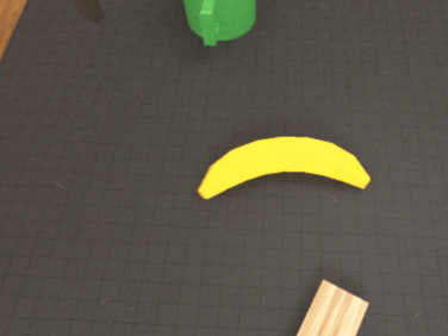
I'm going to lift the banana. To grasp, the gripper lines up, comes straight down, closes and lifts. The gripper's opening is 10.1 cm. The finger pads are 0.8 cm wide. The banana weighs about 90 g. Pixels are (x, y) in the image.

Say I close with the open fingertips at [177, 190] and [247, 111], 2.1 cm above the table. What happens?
The fingers miss it, and close on air.
